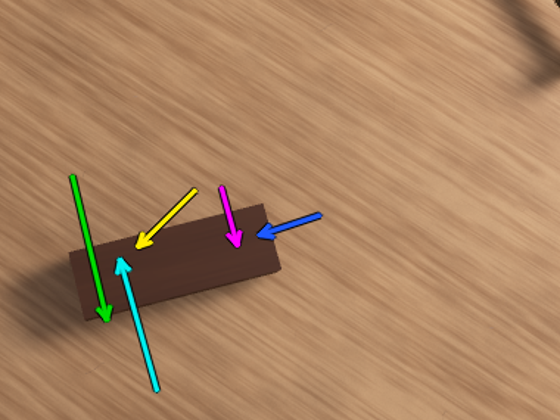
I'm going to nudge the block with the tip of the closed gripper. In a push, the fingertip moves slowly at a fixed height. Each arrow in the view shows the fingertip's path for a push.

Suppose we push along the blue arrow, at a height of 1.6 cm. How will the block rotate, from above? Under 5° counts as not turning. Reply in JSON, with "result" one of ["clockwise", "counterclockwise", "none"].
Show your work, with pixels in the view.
The push goes from (319, 215) to (259, 235).
In the view, it goes mostly left.
The center of mass is at (174, 262).
The push's line passes through the center of mass.
Pushing left, through the center of mass, slides it with almost no turn.
Answer: {"result": "none"}
